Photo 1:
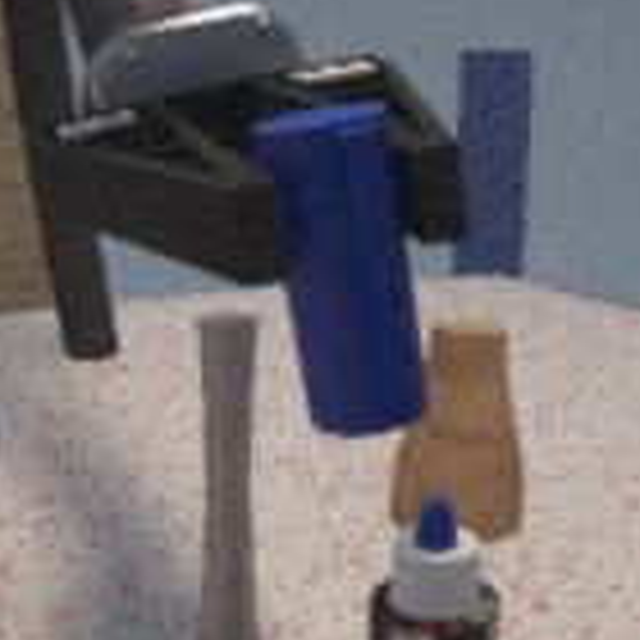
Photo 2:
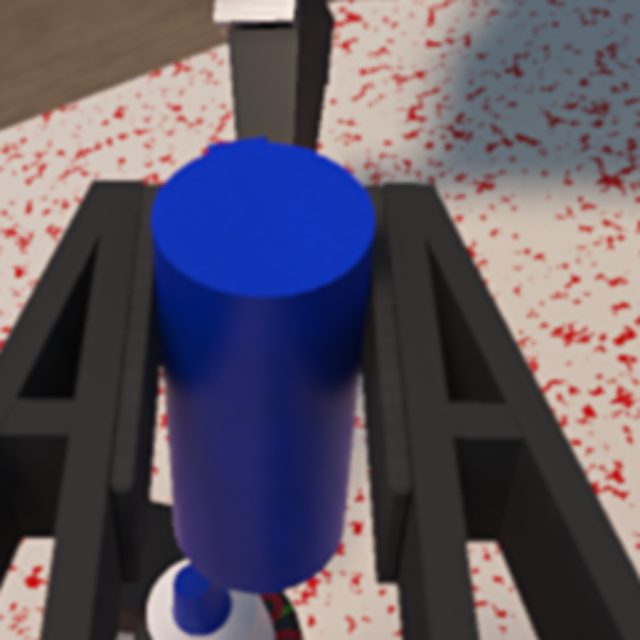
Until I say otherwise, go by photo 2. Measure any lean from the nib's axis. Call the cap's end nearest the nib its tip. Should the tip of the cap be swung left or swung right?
It should be swung right.
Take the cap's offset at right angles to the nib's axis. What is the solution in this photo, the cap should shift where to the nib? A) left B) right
A
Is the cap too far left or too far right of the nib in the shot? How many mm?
Right, 9.9 mm
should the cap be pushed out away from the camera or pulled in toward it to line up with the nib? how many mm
pushed out away from the camera, 4.8 mm
